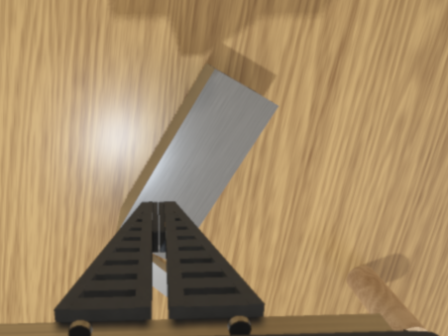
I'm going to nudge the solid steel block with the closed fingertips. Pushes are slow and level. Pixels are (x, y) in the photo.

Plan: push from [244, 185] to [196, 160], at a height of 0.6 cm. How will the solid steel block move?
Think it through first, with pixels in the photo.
In the photo, it goes mostly left.
The center of mass is at [190, 163]. Projected to the push's height, it's at [189, 156].
The push's line passes through the center of mass.
Pushing left, through the center of mass, slides it with almost no turn.
Answer: It slides along with almost no turn.
